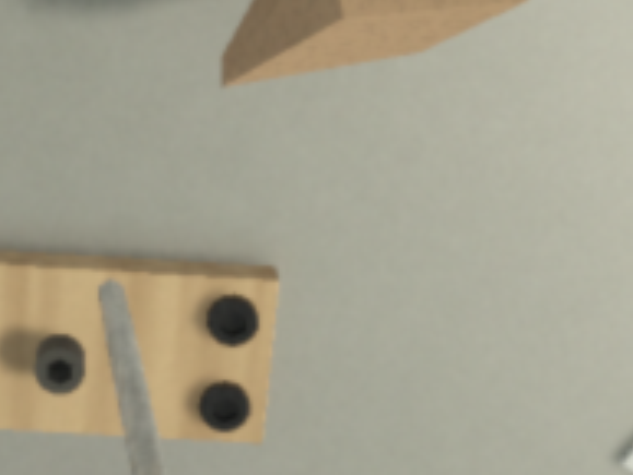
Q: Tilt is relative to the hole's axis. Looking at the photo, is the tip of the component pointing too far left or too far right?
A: It's pointing too far left.

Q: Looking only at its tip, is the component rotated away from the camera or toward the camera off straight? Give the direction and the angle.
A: Away from the camera, 2°

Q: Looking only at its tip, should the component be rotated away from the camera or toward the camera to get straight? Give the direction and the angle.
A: Toward the camera, 2°

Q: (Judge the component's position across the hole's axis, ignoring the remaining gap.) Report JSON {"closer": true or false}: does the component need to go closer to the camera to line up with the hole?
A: {"closer": false}

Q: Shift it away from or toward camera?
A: Away

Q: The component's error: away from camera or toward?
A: Toward the camera.

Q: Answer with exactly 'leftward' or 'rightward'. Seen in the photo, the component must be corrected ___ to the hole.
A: leftward

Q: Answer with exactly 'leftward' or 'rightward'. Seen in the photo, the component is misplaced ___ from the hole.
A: rightward
